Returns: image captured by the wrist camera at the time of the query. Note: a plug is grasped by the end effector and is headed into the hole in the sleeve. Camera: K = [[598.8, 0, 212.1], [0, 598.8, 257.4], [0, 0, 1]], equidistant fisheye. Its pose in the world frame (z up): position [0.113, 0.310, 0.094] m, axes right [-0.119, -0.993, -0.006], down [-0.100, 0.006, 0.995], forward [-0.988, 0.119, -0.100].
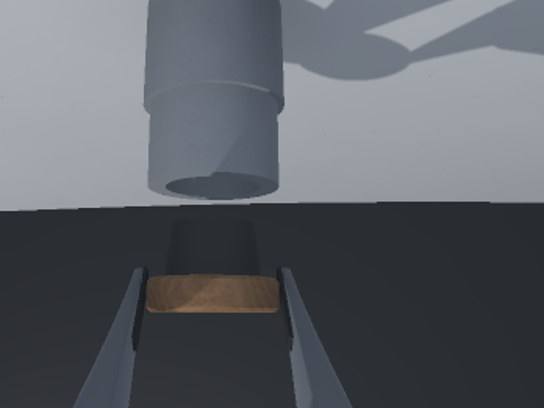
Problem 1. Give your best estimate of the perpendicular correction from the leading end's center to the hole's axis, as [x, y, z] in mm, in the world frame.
[-0.3, 0.1, 0.0]
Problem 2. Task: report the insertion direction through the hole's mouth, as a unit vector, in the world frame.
[0.00, 0.00, -1.00]
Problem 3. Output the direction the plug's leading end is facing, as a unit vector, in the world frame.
[0.00, 0.00, -1.00]
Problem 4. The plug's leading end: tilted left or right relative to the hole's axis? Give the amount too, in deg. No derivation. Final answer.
0.0 degrees
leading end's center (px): (213, 225)
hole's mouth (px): (213, 187)
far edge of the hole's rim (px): (213, 197)
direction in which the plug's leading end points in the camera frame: [0.01, -0.99, 0.10]
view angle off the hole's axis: 77.5 degrees
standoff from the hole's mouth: 11 mm
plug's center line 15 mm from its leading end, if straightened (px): (212, 278)
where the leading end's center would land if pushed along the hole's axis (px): (213, 187)
